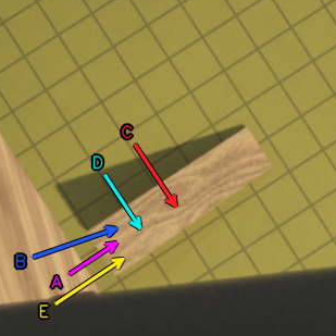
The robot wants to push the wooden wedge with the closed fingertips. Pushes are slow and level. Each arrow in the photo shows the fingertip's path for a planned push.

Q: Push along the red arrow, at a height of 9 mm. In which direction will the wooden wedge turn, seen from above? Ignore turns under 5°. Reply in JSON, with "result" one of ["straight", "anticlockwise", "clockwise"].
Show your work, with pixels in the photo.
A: The push goes from [135, 145] to [175, 205].
In the photo, it goes mostly down.
The center of mass is at [164, 210].
The push's line passes right of the center of mass.
Pushing down, right of the center of mass, turns it clockwise.
Answer: {"result": "clockwise"}
